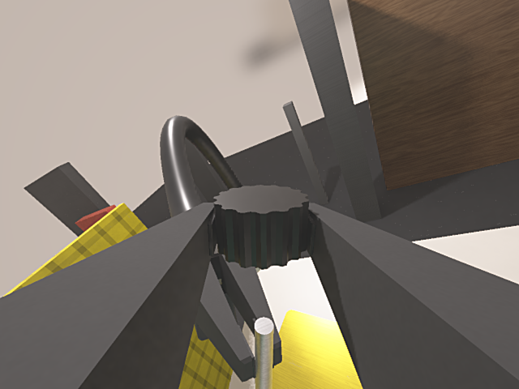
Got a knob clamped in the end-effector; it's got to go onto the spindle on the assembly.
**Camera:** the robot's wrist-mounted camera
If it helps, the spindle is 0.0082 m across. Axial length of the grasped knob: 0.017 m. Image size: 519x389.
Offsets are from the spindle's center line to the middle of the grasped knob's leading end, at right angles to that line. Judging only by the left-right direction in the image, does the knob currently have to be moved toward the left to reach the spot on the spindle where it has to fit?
No

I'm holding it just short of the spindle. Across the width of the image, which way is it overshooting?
To the left.

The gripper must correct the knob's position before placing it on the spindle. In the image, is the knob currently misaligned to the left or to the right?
To the left

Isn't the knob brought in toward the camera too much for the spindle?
Yes

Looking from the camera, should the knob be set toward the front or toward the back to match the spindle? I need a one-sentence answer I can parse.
It should be set toward the back.
